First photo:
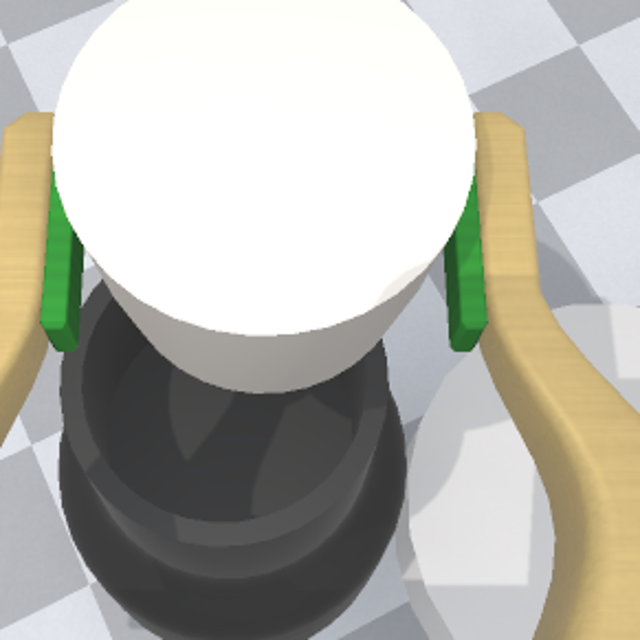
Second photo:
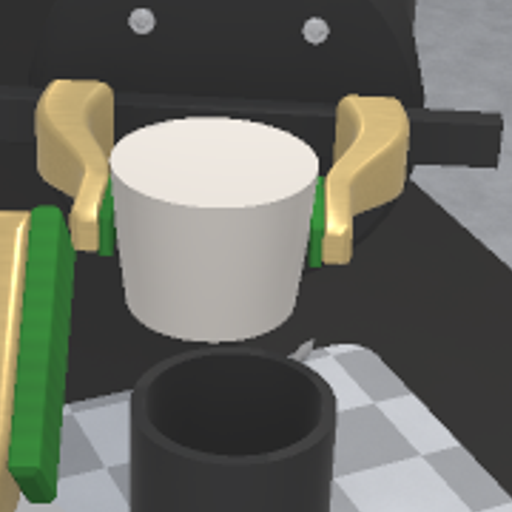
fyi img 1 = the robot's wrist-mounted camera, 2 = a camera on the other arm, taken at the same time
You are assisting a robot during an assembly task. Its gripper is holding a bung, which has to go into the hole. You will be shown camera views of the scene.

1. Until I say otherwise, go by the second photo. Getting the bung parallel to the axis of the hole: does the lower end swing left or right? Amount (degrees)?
0°
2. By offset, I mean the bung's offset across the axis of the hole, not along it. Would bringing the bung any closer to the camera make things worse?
Yes
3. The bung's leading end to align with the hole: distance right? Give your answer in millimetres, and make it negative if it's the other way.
5.0
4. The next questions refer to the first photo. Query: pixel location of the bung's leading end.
[263, 250]
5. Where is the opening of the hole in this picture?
[224, 376]
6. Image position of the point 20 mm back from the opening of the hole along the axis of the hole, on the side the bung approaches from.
[219, 324]
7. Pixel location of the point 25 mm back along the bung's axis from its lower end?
[263, 144]
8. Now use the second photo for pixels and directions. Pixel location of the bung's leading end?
[210, 297]
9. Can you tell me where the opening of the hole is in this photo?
[234, 402]
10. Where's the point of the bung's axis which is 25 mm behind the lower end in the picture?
[214, 172]
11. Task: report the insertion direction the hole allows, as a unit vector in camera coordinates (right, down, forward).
[-0.06, 0.87, 0.49]
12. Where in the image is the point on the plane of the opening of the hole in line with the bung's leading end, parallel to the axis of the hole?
[207, 418]
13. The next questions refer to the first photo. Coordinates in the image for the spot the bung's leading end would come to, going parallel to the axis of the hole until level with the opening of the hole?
[263, 329]
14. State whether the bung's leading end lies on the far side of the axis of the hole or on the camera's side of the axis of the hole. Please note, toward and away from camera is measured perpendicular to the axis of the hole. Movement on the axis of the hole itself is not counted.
far side
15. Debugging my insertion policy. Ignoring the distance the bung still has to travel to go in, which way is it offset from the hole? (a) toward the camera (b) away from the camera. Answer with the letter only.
b
